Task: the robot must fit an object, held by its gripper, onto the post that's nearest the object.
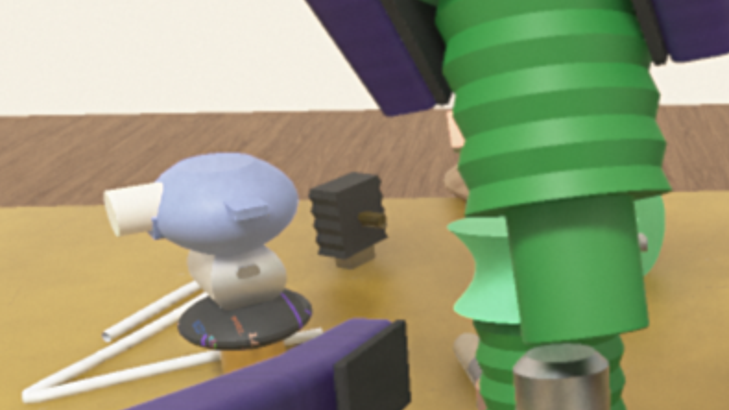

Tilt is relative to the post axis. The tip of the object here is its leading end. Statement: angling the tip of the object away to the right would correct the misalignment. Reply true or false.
false
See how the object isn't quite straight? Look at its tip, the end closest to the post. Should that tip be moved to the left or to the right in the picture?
Left
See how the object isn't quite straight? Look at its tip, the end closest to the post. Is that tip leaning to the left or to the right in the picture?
Right
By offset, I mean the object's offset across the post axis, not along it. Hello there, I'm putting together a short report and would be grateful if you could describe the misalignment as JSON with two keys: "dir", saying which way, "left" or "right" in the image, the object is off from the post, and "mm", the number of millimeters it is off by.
{"dir": "right", "mm": 4}
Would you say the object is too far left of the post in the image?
No
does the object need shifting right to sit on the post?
no
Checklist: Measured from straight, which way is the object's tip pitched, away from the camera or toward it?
The tip is pitched 10.4° toward the camera.
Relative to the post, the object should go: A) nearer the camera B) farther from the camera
B
